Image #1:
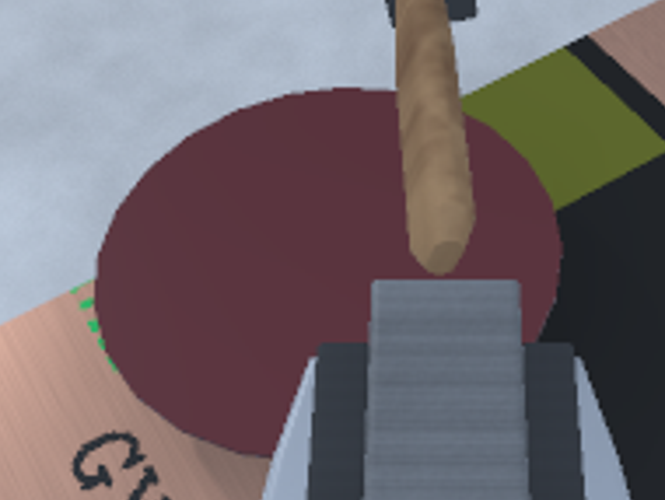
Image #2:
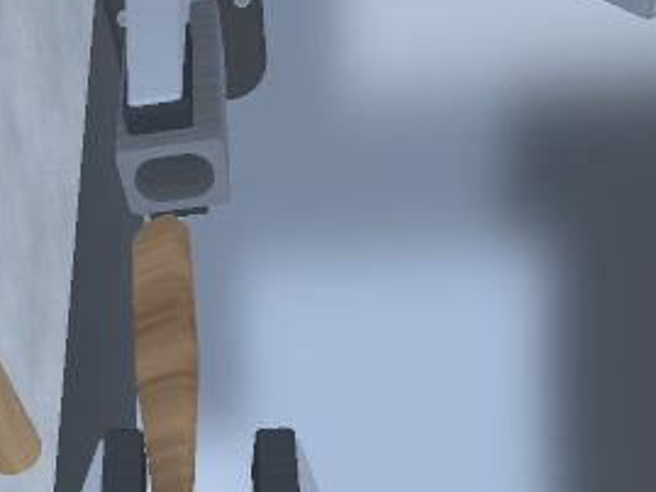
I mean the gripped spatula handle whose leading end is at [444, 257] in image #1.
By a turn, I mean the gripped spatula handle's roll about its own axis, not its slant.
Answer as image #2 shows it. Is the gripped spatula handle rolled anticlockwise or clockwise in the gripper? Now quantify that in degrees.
Anticlockwise, 27°
